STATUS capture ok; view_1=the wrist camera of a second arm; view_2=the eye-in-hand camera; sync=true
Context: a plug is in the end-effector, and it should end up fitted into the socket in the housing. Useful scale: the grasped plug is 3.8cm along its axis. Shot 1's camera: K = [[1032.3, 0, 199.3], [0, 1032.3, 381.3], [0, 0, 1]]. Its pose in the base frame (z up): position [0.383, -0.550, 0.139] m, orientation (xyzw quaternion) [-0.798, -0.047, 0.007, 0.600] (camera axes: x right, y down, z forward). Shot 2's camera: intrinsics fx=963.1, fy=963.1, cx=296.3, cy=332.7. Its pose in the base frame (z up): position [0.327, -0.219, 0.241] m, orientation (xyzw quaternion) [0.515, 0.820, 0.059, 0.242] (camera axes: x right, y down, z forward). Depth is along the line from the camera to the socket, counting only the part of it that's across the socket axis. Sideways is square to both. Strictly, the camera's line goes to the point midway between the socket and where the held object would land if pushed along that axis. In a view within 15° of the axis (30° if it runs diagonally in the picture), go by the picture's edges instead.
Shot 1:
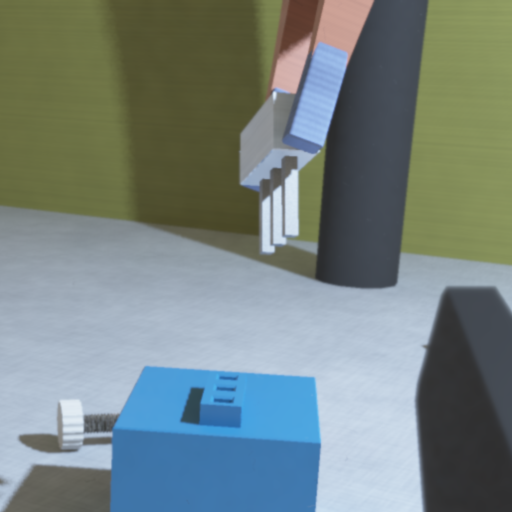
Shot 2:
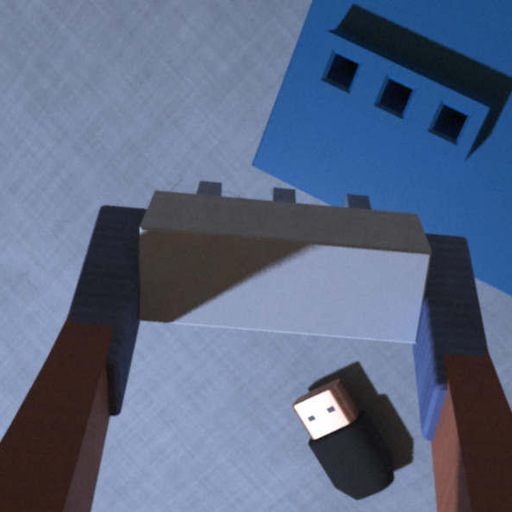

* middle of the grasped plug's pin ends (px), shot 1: x=277, y=244
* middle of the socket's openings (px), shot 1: x=224, y=387
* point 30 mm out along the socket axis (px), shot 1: x=230, y=289
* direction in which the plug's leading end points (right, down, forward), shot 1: [0.00, 1.00, -0.07]
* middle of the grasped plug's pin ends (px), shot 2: x=283, y=198
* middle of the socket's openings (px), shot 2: x=395, y=96
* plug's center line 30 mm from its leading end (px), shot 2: x=282, y=265
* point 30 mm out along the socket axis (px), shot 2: x=351, y=119
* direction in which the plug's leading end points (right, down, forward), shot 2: [-0.01, -0.43, 0.90]
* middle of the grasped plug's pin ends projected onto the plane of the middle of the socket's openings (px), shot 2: x=358, y=150
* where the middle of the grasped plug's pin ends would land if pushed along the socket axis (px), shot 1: x=267, y=392
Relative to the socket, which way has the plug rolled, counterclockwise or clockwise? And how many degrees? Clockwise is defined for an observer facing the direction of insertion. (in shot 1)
counterclockwise, 16°
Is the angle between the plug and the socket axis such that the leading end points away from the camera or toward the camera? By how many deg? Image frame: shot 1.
toward, 20°
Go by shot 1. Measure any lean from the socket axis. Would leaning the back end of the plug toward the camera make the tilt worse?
No
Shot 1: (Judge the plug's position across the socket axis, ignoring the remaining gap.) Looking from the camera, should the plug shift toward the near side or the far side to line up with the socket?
Far side
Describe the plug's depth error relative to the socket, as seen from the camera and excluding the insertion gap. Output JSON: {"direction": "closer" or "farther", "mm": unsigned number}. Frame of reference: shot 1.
{"direction": "closer", "mm": 2.8}
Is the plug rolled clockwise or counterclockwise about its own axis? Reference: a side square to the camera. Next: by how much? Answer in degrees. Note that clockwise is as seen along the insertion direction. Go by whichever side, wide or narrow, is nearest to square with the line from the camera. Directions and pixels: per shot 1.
counterclockwise, 16°
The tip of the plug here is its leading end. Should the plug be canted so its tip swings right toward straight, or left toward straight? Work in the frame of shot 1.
Left
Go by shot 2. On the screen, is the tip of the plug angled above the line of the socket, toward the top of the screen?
Yes
